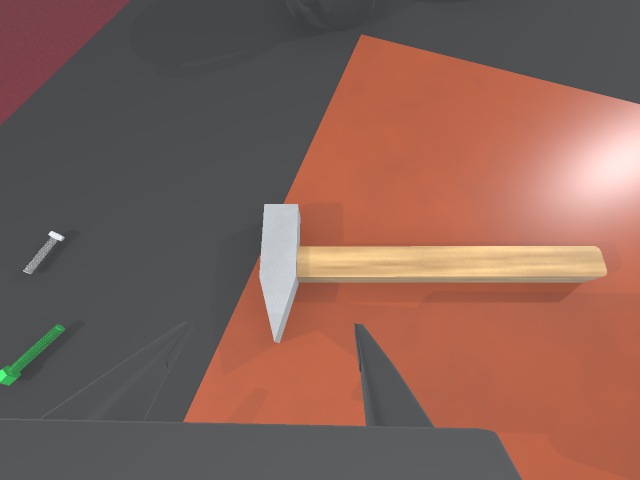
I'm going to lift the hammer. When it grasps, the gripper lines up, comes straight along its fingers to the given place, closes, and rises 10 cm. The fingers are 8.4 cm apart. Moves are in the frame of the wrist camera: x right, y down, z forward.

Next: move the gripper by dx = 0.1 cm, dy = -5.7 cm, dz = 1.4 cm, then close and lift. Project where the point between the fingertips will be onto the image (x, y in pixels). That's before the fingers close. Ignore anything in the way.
(278, 217)

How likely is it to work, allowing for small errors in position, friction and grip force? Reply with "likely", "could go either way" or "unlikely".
unlikely

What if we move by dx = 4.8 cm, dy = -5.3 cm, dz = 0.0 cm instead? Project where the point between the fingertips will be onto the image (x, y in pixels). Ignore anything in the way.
(366, 224)

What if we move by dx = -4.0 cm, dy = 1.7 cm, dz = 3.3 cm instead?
(217, 338)

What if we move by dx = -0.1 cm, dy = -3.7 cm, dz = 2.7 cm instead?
(277, 252)

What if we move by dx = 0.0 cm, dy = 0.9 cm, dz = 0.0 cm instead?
(273, 344)

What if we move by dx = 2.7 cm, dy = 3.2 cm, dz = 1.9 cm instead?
(325, 371)

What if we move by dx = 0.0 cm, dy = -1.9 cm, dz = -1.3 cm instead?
(269, 293)

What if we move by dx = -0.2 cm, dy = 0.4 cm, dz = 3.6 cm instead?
(278, 316)
